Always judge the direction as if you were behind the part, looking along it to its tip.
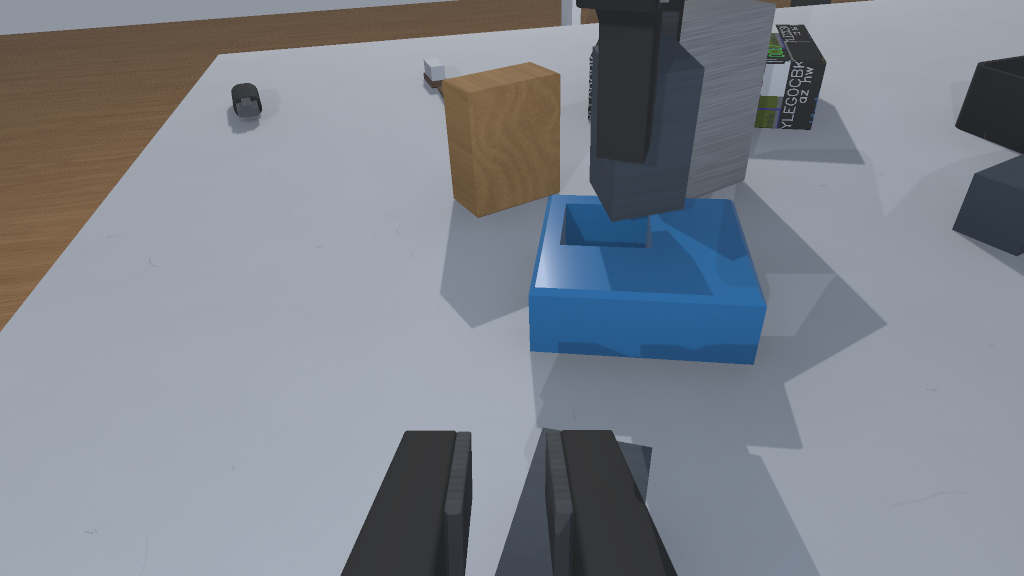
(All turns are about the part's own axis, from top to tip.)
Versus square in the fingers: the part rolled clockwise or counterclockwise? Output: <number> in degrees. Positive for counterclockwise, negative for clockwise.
+31
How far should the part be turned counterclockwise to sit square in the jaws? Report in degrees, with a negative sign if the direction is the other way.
-31
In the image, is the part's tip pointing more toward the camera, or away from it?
Away
